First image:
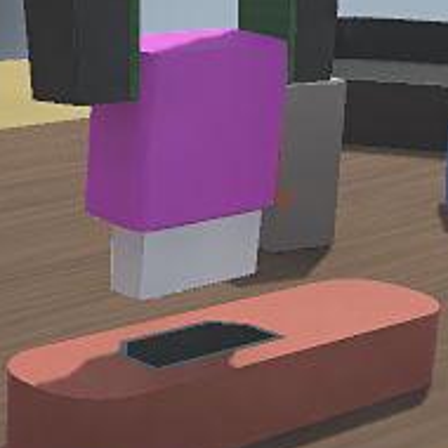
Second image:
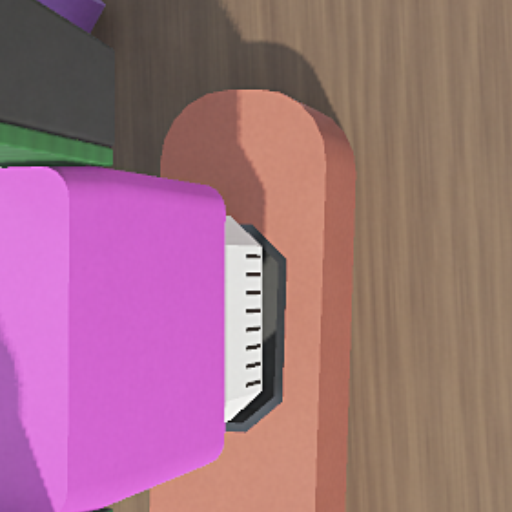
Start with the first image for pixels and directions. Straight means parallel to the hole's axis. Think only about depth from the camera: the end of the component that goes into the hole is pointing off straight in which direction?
Away from the camera
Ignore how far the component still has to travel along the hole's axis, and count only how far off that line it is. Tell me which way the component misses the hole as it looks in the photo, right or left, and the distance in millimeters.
Left, 3 millimeters
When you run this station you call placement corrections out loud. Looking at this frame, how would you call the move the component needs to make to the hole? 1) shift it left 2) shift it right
2
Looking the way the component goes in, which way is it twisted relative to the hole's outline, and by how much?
Counterclockwise, 2°
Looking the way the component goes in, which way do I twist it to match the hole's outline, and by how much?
Clockwise, 2°
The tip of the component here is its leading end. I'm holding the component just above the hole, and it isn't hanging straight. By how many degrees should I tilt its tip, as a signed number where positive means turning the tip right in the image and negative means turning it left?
2°
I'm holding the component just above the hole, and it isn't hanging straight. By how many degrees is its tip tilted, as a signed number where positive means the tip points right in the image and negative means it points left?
-2°
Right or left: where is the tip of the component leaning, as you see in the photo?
left
